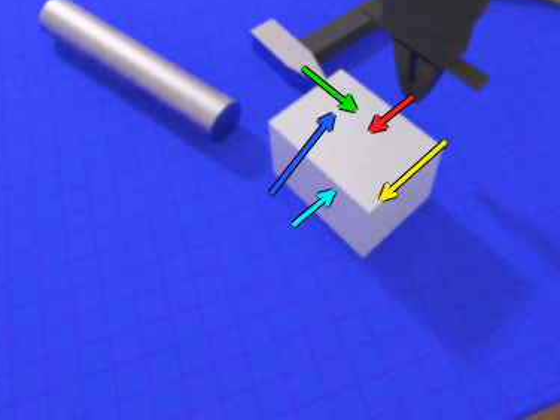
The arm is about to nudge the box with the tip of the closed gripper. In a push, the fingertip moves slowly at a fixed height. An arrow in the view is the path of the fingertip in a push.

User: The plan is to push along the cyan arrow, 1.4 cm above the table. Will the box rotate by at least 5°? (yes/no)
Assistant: no
